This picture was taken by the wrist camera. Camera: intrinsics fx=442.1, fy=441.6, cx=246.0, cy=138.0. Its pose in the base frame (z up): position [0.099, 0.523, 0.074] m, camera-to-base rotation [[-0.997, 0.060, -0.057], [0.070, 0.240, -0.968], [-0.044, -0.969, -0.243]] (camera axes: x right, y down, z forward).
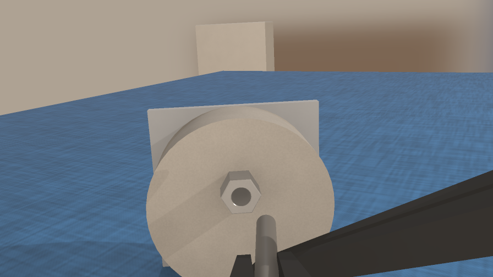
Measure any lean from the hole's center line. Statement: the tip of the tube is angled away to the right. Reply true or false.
true
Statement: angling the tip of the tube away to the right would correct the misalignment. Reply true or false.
false
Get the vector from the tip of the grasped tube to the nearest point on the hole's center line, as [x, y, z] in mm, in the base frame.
[7.2, 0.0, -0.2]
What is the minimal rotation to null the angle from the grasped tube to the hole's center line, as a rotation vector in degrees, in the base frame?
[1, 0, 6]
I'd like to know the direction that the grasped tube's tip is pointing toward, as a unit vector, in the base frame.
[-0.11, -0.99, 0.01]
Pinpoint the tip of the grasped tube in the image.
(266, 223)
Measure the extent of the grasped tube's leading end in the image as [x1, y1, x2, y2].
[256, 214, 275, 232]
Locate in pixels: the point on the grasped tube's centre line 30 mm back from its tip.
(266, 270)
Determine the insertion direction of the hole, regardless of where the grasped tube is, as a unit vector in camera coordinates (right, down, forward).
[-0.07, -0.24, 0.97]
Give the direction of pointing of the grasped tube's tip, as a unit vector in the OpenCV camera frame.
[0.04, -0.25, 0.97]
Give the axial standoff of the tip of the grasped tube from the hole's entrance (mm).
27 mm
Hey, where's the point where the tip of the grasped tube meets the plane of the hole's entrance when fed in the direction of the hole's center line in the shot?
(258, 195)
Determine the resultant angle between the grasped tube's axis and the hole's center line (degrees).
6°
